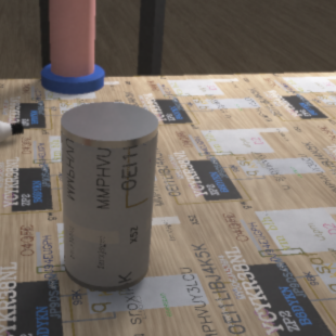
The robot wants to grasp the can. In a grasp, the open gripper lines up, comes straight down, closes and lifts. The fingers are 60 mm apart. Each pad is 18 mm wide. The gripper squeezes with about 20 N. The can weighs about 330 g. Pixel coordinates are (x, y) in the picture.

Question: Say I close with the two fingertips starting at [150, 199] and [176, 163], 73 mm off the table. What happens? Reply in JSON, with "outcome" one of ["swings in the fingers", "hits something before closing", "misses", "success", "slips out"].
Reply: {"outcome": "hits something before closing"}
